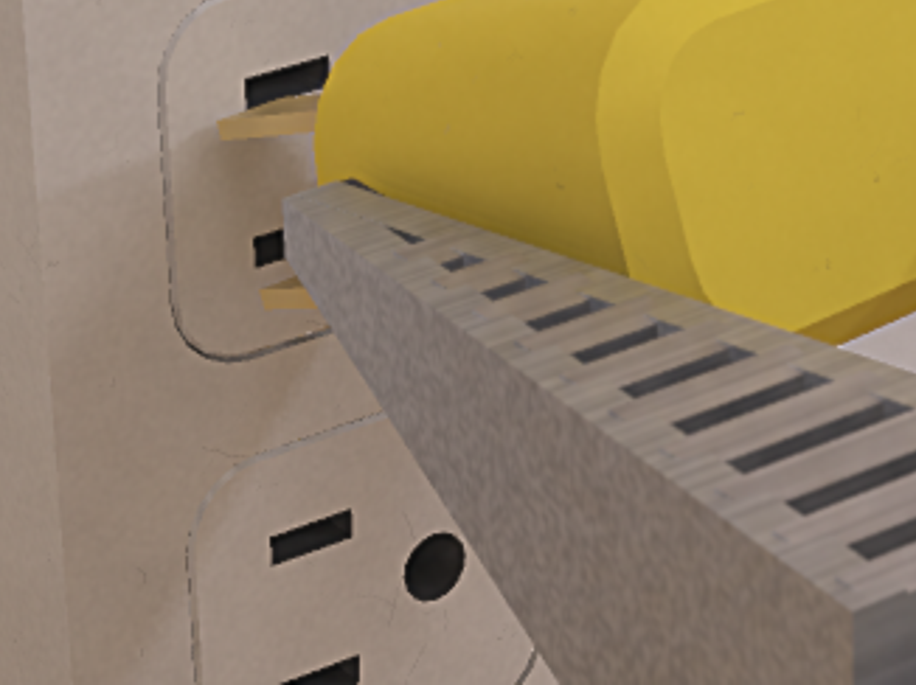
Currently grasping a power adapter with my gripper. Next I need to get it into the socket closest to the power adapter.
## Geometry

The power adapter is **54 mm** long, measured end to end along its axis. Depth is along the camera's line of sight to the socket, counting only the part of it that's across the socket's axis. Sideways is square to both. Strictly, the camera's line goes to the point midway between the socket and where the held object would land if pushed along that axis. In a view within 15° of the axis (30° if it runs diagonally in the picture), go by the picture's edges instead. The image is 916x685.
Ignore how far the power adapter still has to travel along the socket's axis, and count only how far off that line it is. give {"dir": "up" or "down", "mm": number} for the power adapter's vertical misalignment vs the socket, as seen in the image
{"dir": "down", "mm": 3.5}
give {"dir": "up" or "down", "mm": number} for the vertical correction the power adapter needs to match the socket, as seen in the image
{"dir": "up", "mm": 3.5}
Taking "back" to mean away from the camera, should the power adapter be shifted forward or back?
back
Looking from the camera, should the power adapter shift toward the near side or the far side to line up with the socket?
Far side
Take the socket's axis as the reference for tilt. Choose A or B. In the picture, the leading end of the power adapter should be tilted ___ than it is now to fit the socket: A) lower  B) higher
B
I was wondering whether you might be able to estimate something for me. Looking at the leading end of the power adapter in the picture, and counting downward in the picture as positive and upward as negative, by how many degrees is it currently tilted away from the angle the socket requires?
+20°
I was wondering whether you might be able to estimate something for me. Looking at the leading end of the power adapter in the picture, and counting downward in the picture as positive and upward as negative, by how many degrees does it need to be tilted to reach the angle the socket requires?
-20°
